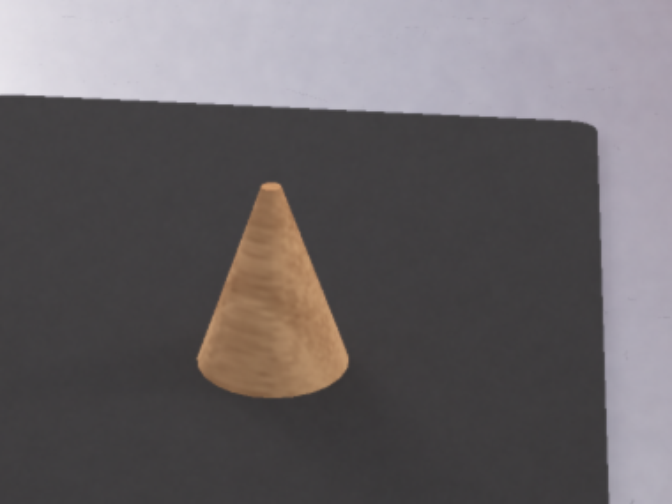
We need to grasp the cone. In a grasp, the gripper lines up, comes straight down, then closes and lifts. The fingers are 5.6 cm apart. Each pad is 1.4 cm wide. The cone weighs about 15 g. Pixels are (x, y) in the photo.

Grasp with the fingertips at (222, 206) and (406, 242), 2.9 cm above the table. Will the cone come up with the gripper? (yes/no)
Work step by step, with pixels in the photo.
Way in: clear.
Between the pads: nothing. They close 0.9 cm to the side of it.
Answer: no
